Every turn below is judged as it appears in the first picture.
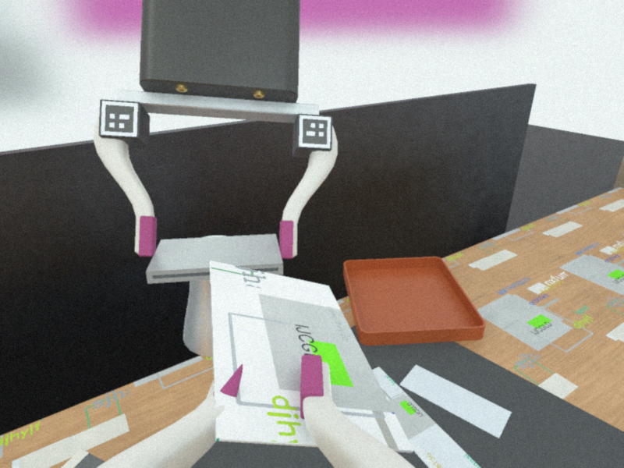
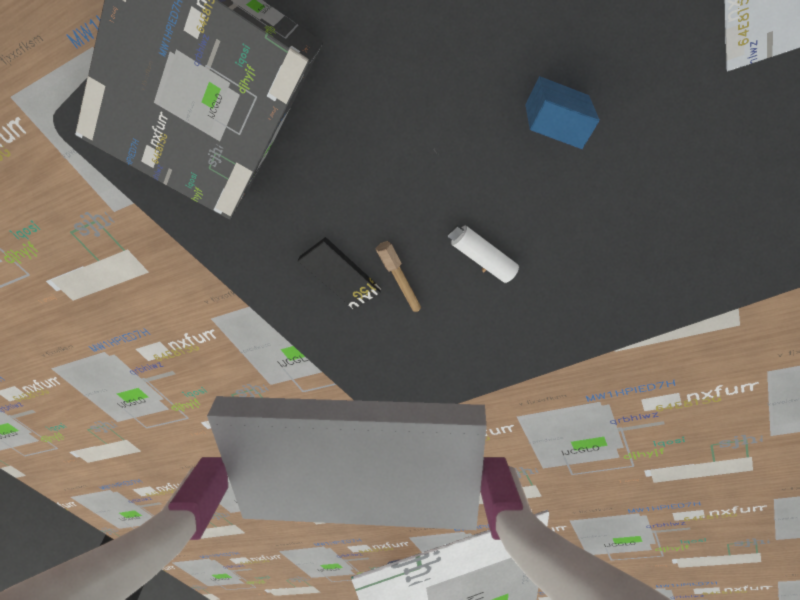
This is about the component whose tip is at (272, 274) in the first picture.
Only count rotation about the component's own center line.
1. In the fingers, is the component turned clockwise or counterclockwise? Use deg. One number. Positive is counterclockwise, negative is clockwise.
-21
